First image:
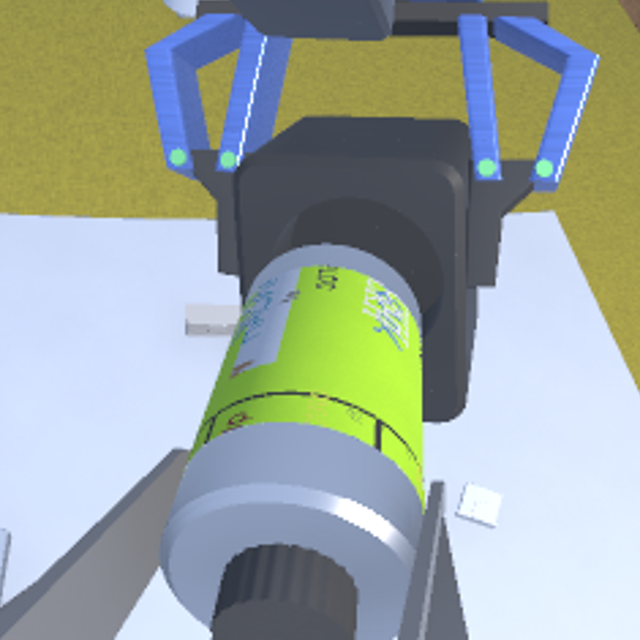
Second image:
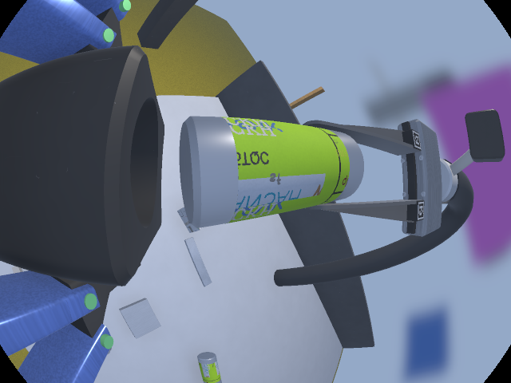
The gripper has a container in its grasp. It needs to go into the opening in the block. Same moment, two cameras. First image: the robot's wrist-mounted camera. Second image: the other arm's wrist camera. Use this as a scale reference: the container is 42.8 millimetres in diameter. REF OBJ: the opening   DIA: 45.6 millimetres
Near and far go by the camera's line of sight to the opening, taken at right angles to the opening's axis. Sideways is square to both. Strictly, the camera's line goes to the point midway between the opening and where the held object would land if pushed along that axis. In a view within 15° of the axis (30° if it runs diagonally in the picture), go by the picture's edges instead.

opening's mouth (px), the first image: x=355, y=282
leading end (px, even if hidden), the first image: x=333, y=319
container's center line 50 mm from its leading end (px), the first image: x=312, y=443
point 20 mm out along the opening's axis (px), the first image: x=340, y=312
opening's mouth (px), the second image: x=148, y=162
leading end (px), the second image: x=184, y=173
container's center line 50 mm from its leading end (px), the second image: x=289, y=166
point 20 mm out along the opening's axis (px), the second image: x=202, y=163
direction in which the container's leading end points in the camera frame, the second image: [-0.88, 0.10, -0.47]
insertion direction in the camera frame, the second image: [-0.93, -0.01, -0.37]
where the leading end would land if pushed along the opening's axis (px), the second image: x=150, y=172
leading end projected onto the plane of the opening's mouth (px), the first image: x=343, y=299
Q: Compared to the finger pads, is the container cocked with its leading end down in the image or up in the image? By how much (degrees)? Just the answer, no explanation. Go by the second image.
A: down, 6°
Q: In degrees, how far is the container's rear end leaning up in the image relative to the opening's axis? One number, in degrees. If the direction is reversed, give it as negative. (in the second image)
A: 6
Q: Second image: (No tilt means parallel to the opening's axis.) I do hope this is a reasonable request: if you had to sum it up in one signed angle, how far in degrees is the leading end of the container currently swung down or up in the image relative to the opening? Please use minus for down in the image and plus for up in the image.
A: -6°
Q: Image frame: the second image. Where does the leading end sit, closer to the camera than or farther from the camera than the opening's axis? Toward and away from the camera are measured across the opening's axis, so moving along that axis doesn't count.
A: farther
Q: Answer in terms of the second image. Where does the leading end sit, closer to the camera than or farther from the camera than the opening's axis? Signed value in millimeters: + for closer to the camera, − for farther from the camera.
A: -4.4
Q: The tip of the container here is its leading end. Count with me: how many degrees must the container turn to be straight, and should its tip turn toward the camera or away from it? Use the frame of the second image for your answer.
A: 7 degrees, away from the camera.
